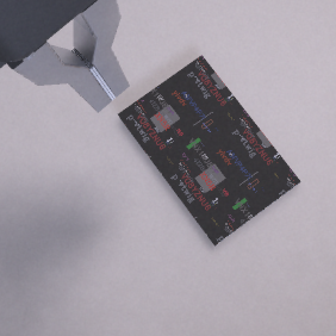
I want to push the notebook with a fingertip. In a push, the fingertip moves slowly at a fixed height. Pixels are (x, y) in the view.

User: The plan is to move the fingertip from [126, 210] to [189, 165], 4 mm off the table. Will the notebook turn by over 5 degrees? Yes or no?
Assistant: No
